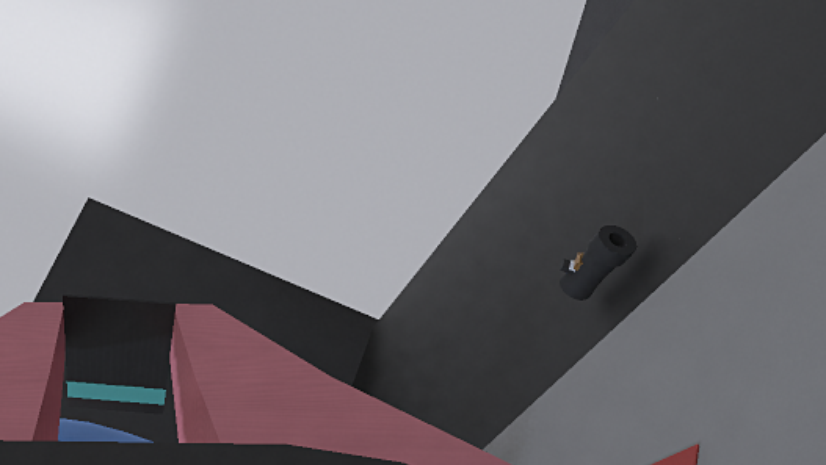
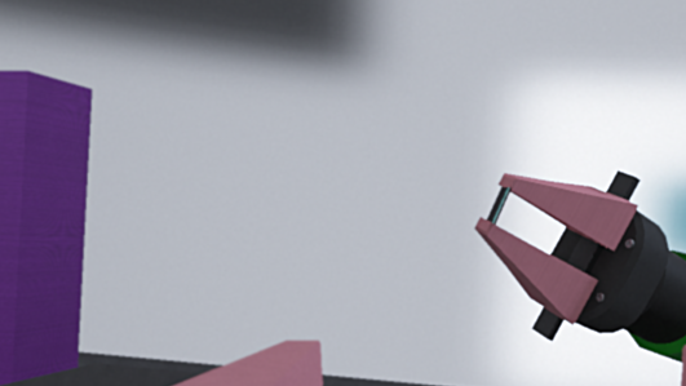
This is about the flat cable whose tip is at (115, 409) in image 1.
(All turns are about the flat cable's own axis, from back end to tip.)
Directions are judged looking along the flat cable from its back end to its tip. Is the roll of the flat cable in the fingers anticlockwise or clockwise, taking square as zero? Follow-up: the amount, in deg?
4 degrees clockwise
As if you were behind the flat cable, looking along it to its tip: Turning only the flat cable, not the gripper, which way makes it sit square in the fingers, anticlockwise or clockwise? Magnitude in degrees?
4 degrees anticlockwise
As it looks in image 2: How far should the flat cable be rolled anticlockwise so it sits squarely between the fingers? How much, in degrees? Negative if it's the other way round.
-4
